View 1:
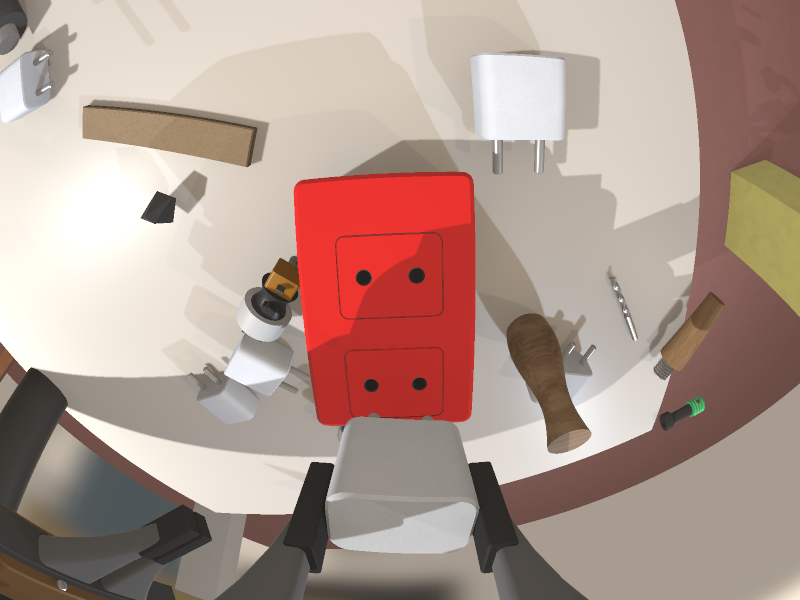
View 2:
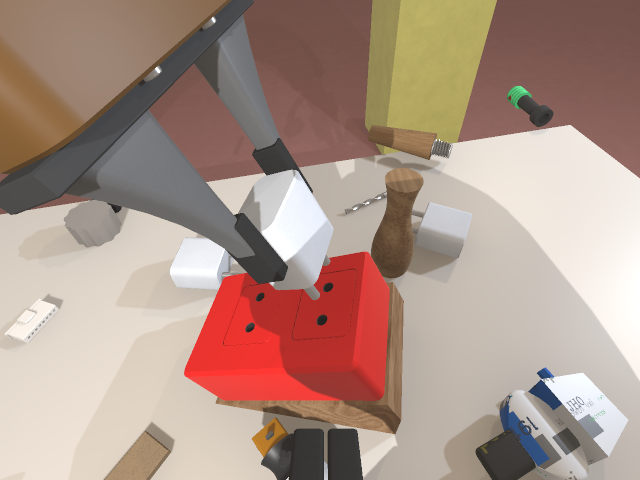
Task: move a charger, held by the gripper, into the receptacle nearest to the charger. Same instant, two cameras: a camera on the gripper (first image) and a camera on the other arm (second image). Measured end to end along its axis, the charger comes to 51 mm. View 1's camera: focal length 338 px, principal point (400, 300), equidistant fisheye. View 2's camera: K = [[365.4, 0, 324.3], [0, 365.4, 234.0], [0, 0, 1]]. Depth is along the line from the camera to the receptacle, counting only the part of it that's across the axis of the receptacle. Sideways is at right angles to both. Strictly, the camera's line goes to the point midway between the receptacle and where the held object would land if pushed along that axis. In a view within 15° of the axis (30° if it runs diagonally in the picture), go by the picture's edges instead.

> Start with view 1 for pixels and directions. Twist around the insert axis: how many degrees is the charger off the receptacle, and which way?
6°, clockwise

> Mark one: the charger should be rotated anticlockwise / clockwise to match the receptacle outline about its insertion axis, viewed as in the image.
anticlockwise

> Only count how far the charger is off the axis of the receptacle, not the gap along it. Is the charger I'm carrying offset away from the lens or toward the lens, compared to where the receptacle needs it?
It's offset away from the lens.

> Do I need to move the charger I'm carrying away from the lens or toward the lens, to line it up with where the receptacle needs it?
I need to move it toward the lens.

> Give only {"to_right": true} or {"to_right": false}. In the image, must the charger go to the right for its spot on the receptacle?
{"to_right": false}

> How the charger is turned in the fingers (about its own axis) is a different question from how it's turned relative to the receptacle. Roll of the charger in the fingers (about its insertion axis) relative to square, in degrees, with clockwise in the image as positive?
4°

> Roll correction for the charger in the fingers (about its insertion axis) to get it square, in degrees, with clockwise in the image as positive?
-4°

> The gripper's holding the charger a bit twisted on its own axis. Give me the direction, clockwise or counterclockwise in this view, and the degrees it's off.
Clockwise, 4°
